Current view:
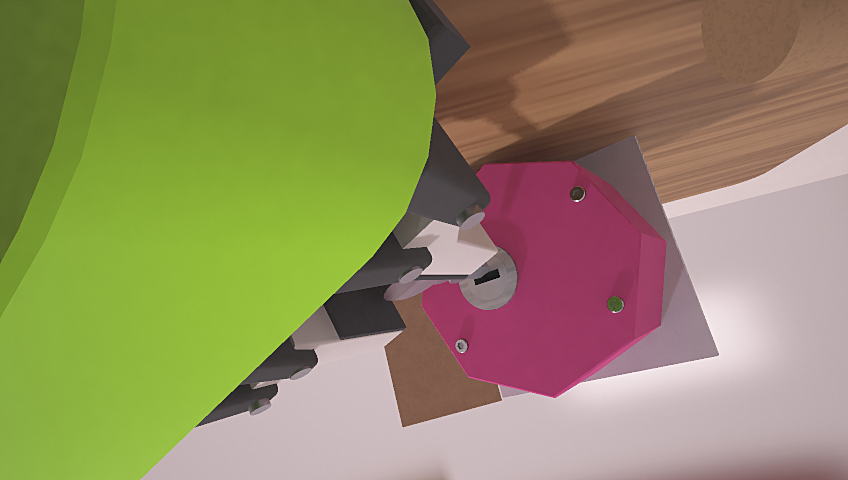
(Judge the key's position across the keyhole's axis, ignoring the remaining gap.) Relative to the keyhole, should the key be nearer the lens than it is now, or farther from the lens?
Nearer
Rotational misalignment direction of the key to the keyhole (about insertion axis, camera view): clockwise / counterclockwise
counterclockwise
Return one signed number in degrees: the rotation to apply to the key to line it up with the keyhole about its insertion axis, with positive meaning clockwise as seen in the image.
19
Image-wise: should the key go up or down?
Down
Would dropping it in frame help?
Yes
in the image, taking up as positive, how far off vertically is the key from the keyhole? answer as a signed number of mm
+1.5 mm
